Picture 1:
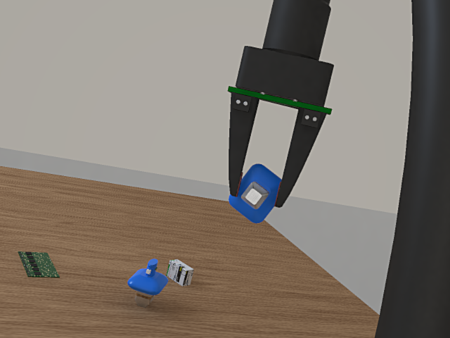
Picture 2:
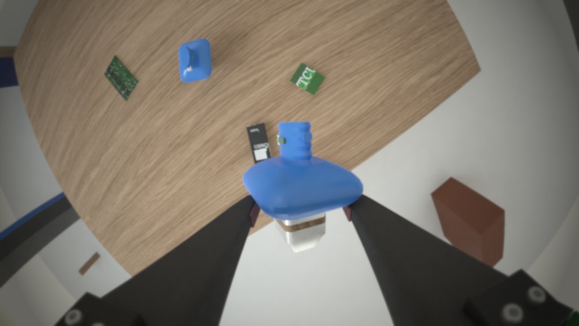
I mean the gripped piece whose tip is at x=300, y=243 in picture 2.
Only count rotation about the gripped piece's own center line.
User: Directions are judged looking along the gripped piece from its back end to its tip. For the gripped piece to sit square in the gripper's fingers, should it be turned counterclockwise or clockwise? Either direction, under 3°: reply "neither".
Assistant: Clockwise

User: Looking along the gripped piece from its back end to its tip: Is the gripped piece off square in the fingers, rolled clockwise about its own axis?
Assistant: No

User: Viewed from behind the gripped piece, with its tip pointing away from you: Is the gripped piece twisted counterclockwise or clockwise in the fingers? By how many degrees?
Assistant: Counterclockwise, 24°

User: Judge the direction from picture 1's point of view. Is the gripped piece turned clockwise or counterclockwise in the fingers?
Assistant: Clockwise
